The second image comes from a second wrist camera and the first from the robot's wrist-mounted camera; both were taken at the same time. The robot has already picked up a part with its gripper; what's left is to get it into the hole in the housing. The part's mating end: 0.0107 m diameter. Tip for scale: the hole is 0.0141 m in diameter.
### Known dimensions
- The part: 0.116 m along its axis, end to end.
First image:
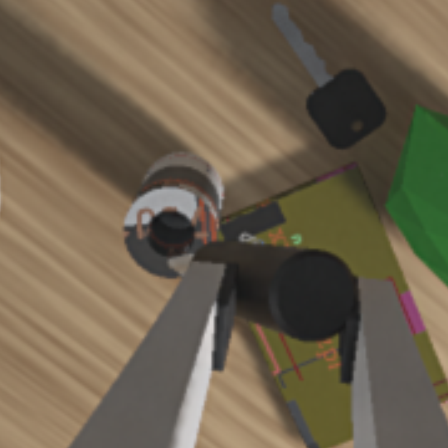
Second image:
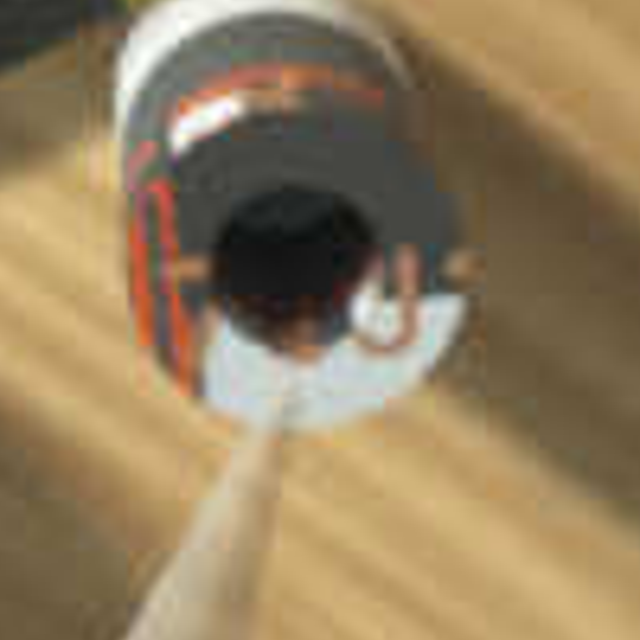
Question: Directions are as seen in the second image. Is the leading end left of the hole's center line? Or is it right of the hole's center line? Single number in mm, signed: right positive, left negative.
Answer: -2
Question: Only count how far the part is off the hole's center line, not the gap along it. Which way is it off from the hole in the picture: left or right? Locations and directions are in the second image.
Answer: Left
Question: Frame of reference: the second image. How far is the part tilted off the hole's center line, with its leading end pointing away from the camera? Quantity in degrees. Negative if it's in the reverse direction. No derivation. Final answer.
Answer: -11
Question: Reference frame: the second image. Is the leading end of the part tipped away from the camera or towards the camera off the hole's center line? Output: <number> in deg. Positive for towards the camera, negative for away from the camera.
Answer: 11
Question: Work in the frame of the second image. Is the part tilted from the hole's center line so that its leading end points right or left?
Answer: Right
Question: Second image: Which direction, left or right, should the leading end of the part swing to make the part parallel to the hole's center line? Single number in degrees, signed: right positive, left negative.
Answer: -17
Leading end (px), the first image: (171, 262)
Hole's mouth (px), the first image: (170, 233)
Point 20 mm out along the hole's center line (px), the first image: (165, 252)
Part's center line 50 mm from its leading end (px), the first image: (216, 272)
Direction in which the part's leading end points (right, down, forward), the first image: [-0.31, -0.05, 0.95]
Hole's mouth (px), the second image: (296, 270)
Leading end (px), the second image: (286, 395)
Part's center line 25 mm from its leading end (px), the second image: (205, 601)
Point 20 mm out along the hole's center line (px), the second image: (312, 352)
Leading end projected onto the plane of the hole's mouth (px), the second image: (264, 270)
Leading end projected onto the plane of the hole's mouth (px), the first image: (179, 233)
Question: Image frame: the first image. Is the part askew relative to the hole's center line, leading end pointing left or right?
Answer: Left
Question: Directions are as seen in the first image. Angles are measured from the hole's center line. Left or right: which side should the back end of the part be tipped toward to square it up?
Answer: Left
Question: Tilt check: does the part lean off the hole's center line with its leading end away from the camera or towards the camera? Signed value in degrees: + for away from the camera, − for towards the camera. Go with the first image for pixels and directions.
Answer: 17
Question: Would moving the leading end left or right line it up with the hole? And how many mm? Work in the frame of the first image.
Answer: Left, 2 mm
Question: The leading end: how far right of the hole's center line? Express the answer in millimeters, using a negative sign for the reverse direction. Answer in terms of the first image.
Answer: 2
